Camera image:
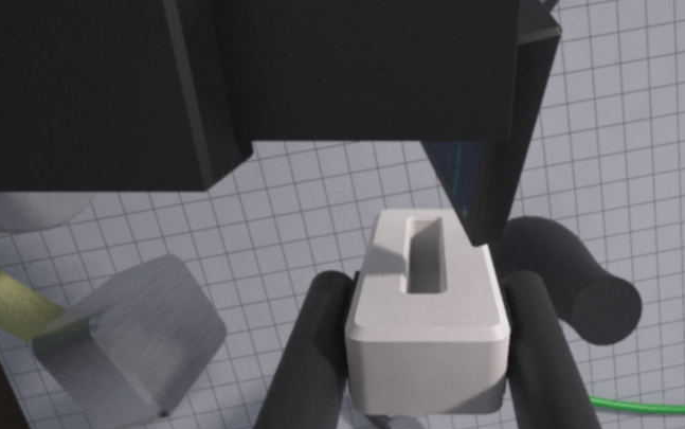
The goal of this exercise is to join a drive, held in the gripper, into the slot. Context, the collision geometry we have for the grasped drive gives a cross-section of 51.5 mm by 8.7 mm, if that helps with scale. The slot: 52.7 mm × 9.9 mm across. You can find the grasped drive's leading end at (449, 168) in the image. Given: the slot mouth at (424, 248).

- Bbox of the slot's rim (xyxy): [403, 217, 443, 291]
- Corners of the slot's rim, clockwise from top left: (410, 217), (439, 217), (443, 291), (403, 291)
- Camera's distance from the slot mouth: 14.5 cm
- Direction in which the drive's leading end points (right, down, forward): [-0.02, 0.45, 0.89]
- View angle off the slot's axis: 66°
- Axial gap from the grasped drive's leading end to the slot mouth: 23 mm
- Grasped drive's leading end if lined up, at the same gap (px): (424, 168)
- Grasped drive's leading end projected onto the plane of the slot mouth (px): (447, 249)
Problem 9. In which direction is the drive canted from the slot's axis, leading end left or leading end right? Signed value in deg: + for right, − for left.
-2
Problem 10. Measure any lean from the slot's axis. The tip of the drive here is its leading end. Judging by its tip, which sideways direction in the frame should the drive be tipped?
Right
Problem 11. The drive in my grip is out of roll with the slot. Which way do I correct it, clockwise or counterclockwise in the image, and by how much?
Clockwise, by 21°.
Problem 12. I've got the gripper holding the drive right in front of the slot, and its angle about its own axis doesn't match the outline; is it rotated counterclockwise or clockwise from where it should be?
It's rotated 21° counterclockwise from where it should be.
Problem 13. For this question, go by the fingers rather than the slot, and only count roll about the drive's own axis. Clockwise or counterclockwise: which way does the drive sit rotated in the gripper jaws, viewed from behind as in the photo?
Counterclockwise
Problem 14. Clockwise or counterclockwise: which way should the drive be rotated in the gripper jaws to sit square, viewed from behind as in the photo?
Clockwise
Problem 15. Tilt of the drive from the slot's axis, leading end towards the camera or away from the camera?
Away
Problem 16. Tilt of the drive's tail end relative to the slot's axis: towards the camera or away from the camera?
Towards
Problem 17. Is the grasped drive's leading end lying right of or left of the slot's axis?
Right
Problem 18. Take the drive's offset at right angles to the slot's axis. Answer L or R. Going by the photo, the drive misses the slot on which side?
R
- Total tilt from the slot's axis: 34°
